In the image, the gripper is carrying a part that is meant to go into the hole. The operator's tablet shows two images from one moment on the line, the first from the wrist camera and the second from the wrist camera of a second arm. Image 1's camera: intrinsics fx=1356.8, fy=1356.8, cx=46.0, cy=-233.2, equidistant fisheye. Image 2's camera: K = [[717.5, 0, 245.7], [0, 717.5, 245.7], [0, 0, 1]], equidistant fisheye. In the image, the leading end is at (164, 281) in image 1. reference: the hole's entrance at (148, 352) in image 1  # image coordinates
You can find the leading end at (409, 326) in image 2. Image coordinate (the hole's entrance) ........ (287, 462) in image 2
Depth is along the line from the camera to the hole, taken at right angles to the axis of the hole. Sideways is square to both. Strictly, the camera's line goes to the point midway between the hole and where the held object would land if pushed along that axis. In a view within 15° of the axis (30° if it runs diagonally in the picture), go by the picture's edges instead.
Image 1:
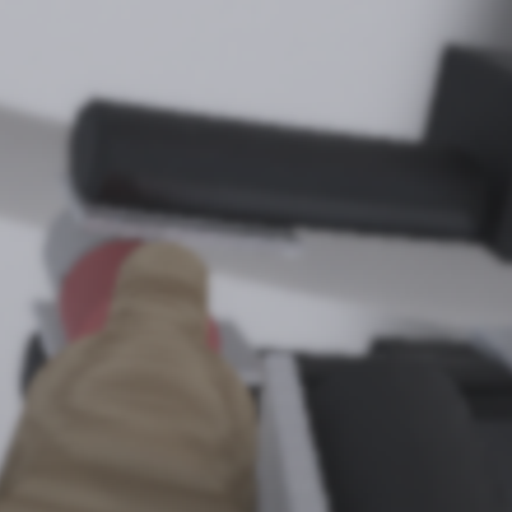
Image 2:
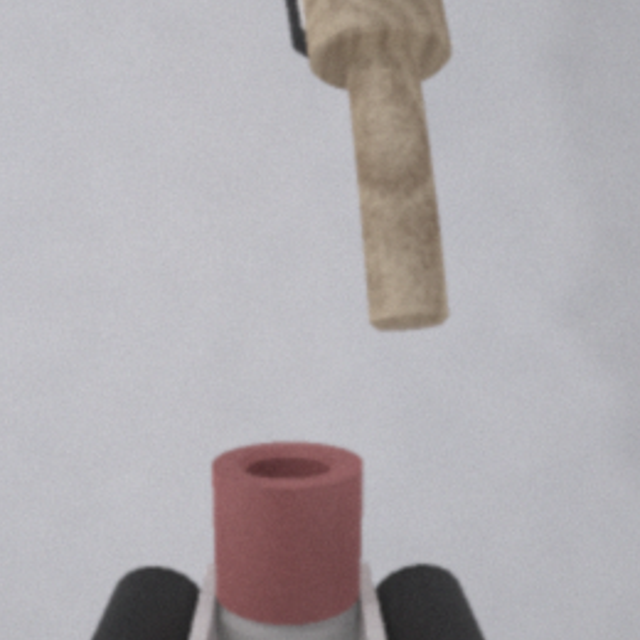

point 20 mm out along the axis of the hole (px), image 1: (190, 445)
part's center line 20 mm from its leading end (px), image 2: (390, 135)
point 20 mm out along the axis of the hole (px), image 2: (285, 252)
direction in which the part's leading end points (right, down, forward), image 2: [0.05, 0.97, -0.23]
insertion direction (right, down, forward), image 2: [0.02, 1.00, 0.01]
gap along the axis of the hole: 12.4 mm
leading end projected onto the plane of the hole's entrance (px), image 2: (407, 448)
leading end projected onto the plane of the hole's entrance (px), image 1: (139, 234)

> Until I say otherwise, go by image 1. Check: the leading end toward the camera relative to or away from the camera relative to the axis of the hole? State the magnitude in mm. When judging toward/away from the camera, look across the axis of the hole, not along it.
toward, 11.9 mm

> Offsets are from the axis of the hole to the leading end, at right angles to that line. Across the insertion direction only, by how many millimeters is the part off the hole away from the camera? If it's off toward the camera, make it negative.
-11.9 mm

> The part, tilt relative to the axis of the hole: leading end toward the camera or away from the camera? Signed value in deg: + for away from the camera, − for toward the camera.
6.2

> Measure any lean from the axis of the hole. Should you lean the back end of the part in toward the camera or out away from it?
away

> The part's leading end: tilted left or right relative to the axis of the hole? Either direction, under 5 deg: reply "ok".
right

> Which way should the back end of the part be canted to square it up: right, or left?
It should be canted right.

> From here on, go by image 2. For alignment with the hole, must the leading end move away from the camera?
no

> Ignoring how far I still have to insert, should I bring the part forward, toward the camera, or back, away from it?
I should bring it forward.
